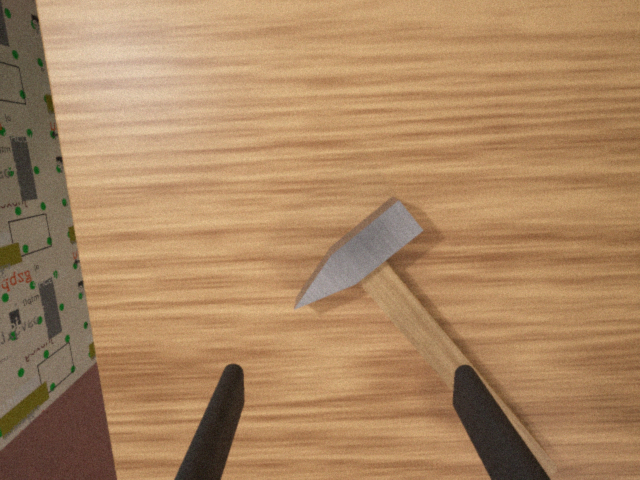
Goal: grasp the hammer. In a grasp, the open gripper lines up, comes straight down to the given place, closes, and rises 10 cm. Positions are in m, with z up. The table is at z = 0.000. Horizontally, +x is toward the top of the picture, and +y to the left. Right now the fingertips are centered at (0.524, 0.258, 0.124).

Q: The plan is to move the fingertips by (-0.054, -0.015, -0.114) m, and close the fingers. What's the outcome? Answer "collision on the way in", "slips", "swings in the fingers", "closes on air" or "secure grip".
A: collision on the way in

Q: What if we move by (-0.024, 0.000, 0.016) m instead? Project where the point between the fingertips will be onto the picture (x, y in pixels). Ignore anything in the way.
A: (350, 475)

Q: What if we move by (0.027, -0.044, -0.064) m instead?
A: (429, 269)

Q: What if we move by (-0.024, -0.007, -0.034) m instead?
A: (359, 395)

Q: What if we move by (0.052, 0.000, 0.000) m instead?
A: (350, 248)
